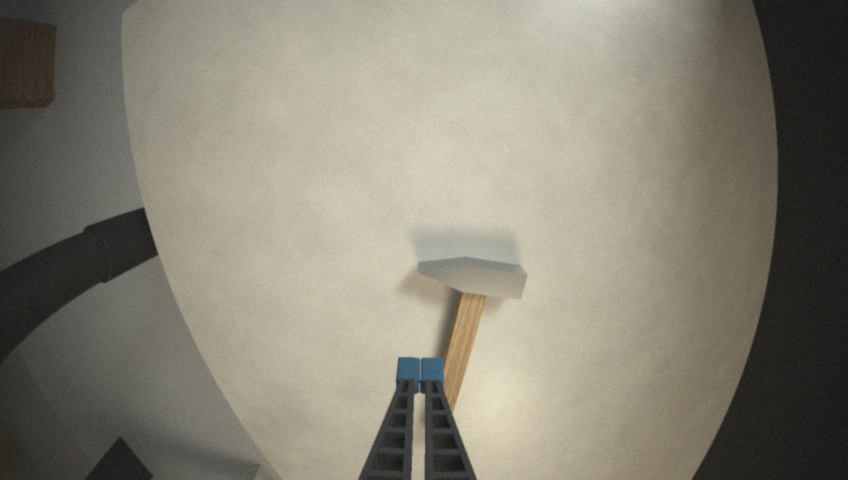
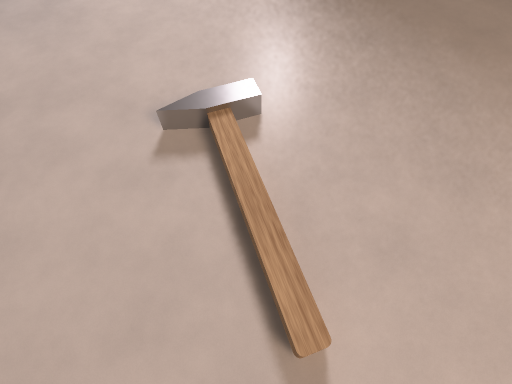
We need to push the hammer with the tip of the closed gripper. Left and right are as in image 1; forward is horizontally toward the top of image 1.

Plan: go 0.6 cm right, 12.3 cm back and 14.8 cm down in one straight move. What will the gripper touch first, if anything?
Nothing
